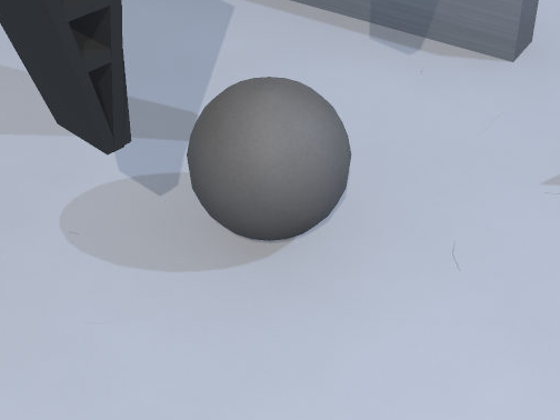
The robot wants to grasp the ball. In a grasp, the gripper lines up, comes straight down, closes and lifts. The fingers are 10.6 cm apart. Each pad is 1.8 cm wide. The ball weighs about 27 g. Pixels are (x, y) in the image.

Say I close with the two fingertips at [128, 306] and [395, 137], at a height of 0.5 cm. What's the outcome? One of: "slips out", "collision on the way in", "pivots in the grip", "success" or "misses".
success
